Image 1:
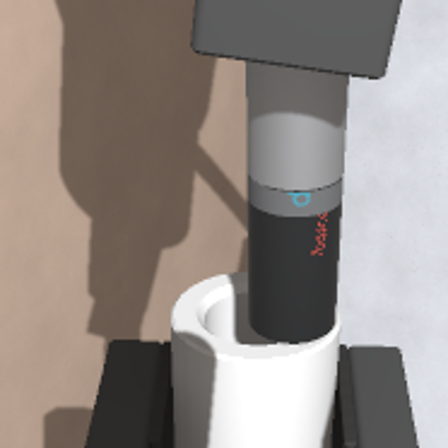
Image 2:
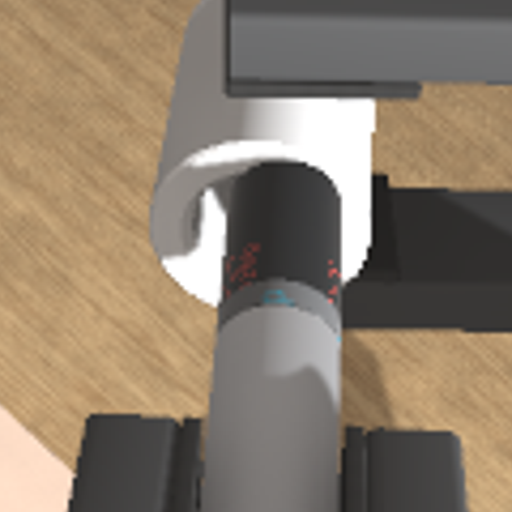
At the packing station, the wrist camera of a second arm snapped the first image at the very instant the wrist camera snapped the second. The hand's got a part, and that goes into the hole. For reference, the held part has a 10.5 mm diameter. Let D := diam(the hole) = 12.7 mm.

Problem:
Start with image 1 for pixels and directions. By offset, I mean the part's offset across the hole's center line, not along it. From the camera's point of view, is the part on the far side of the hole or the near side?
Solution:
The near side
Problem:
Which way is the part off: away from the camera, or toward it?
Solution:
toward
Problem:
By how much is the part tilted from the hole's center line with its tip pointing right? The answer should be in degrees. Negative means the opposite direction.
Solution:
+1
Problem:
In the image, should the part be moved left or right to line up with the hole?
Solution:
Left
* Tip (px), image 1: [291, 320]
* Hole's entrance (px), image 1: [256, 311]
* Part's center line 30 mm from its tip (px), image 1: [297, 77]
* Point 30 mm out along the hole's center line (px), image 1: [262, 69]
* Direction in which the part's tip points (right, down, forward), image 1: [0.00, 0.84, 0.54]
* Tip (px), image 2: [284, 201]
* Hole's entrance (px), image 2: [258, 234]
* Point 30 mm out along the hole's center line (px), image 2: [232, 467]
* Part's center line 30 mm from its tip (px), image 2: [272, 441]
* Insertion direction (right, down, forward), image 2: [0.07, -0.67, 0.74]
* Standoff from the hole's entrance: 0 mm
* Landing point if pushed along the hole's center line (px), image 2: [285, 199]
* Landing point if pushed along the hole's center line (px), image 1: [291, 323]
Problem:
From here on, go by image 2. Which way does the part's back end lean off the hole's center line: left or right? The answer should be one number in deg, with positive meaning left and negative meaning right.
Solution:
-2
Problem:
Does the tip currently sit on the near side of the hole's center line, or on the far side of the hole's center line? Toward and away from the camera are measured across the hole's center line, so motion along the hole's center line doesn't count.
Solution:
Near side
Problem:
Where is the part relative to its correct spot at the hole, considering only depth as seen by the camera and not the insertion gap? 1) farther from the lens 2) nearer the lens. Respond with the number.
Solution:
2
